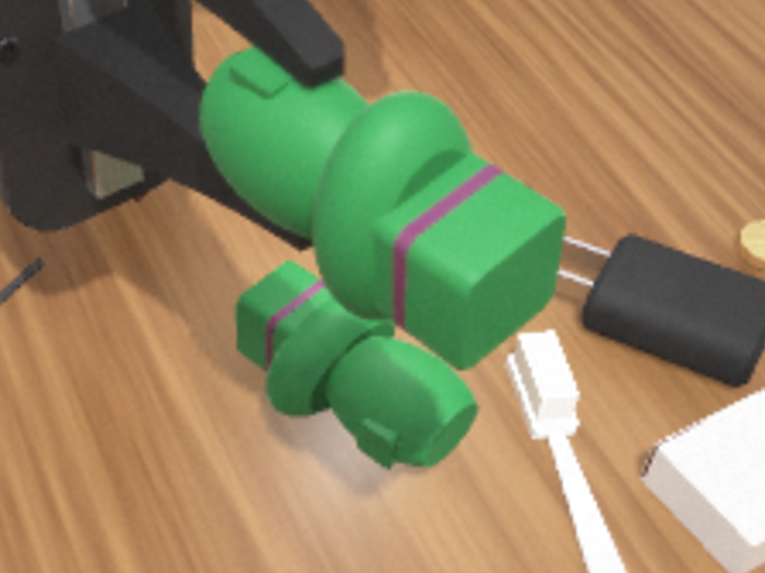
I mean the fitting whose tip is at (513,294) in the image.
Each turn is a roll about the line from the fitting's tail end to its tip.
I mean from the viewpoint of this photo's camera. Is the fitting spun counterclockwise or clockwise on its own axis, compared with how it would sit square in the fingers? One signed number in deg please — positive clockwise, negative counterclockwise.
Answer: -5.5
